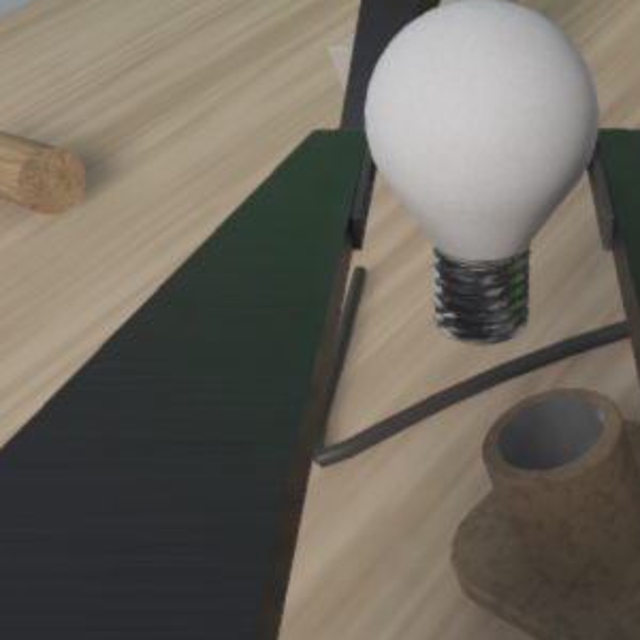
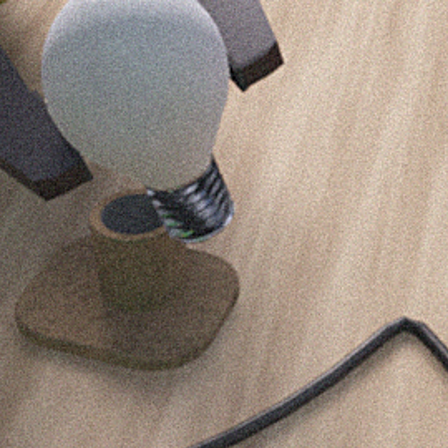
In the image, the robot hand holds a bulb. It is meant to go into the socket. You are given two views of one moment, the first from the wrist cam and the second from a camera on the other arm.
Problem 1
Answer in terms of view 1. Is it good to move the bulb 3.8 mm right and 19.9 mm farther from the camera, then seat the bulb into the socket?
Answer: Not yet. That move goes the wrong way. Swing the bulb's back end 17° left and 4° farther from the camera, pivoting on its leading end. Move the bulb 3.8 mm right and 19.9 mm closer to the camera. Then guide it straight in.
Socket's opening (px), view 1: (550, 432)
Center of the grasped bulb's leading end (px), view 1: (481, 320)
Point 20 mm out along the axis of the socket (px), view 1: (507, 307)
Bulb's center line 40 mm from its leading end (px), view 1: (482, 59)
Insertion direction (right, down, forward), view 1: [0.29, 0.87, 0.40]
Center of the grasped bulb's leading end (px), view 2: (201, 219)
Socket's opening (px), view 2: (135, 213)
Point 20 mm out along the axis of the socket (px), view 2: (124, 123)
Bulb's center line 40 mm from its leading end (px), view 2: (116, 35)
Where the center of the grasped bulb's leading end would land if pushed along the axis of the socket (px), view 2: (204, 253)
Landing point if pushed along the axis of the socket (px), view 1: (496, 363)

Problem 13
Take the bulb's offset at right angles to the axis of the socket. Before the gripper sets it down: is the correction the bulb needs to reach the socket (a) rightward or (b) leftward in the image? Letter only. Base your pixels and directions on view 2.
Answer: b

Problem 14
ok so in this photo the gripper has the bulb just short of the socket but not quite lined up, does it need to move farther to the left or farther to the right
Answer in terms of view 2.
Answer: farther to the left
